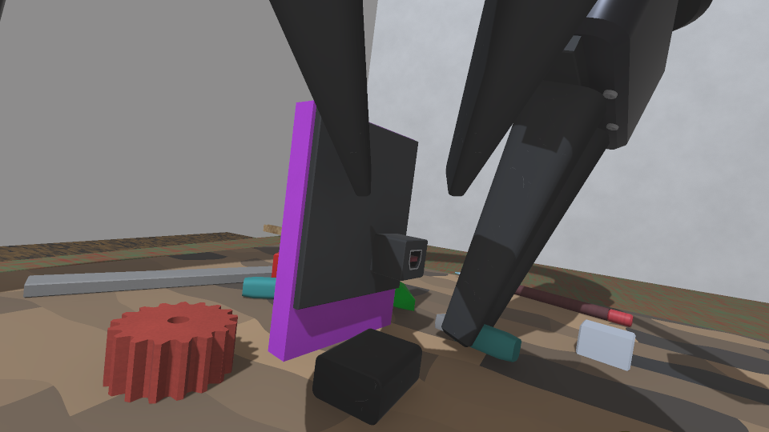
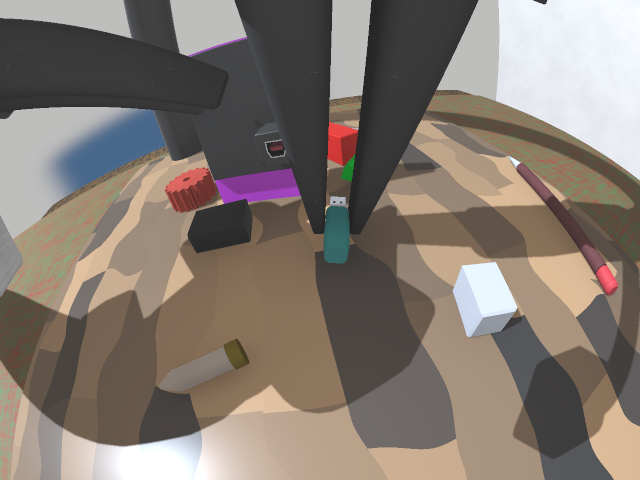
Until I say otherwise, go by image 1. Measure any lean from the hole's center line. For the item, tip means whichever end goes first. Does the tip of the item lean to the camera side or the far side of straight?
It leans to the far side, by 2°.

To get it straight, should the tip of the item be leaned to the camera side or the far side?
Lean it 2° to the camera side.

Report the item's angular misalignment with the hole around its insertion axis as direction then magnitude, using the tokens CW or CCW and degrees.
CW 8

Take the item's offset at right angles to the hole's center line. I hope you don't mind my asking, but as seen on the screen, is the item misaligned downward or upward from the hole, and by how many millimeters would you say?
Downward, 24.9 mm

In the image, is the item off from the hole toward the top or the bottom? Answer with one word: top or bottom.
bottom

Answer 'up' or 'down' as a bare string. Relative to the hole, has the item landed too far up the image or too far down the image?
down

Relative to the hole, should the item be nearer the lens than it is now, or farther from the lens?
Nearer
